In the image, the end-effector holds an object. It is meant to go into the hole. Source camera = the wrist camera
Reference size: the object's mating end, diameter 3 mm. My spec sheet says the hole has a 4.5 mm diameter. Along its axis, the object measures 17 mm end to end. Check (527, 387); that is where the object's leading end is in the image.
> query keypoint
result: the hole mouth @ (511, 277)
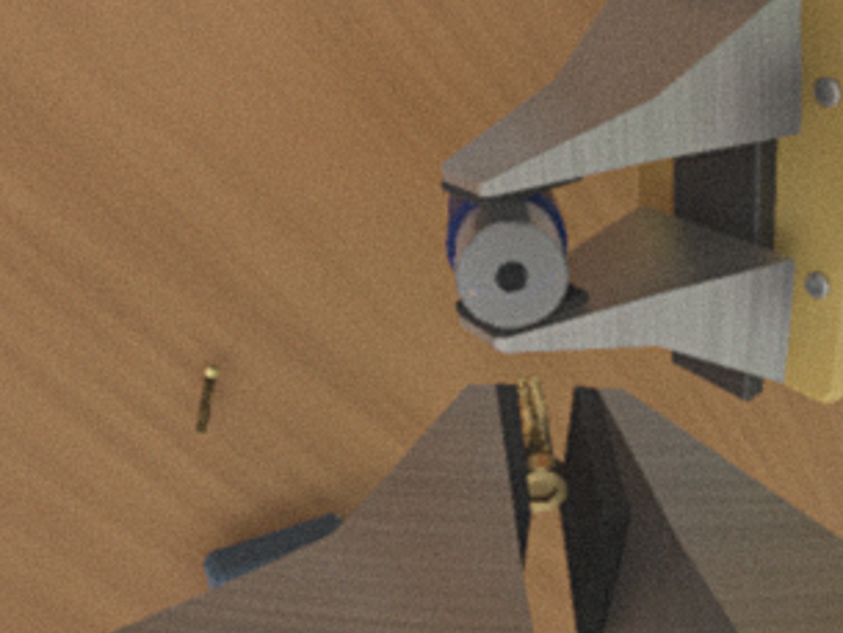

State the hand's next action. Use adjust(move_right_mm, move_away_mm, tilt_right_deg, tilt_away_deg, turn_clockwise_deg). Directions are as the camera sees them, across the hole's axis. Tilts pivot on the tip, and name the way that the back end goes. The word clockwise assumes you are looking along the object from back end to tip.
adjust(0.0, 0.0, 0, 0, 0)
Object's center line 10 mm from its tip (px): (534, 443)
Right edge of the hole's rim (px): (528, 274)
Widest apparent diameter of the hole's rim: 34 px
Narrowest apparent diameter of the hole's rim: 31 px
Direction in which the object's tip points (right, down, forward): [0.07, -0.34, 0.94]
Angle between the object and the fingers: 0°
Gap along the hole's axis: 2.94 cm
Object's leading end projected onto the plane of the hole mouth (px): (511, 277)
